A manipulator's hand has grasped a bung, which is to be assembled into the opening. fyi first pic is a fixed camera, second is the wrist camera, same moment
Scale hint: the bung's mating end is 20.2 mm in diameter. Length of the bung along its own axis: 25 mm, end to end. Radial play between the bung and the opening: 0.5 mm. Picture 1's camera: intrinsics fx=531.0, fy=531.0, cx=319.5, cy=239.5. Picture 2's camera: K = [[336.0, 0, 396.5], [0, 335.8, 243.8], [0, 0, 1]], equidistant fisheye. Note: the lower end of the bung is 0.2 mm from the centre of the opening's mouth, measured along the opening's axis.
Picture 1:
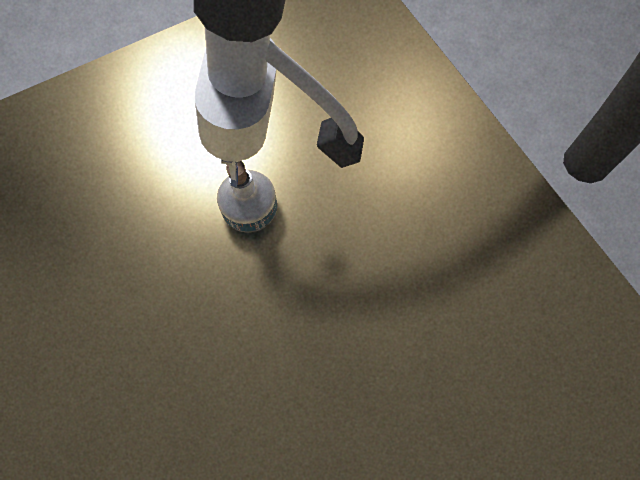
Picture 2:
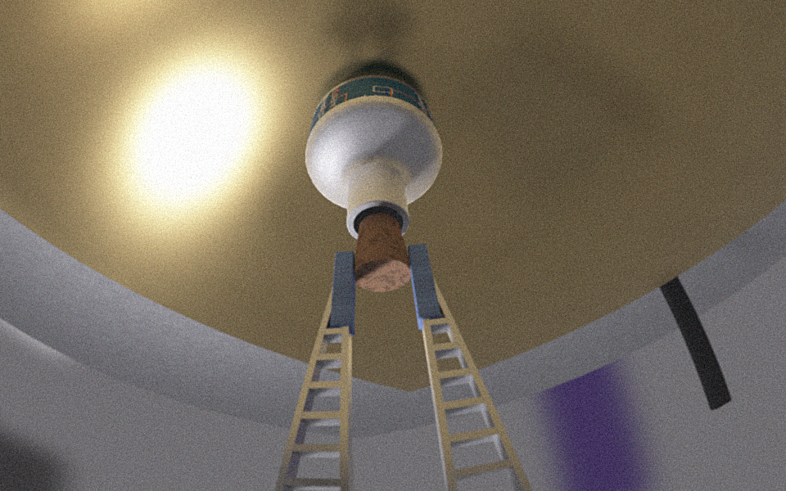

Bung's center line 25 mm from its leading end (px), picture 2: (382, 275)
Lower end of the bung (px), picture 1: (238, 178)
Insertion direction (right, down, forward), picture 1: [0.00, 0.36, 0.93]
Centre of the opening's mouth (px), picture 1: (240, 178)
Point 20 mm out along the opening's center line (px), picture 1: (237, 169)
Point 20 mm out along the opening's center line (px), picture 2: (380, 262)
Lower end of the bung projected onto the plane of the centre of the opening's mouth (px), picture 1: (238, 178)
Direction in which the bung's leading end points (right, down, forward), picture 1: [0.00, 0.36, 0.93]
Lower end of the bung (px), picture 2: (379, 227)
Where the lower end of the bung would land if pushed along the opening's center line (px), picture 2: (379, 227)
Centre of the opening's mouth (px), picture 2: (378, 224)
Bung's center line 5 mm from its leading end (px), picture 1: (238, 176)

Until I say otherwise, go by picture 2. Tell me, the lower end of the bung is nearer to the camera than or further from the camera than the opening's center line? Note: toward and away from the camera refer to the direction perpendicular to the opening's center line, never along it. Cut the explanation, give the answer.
Further
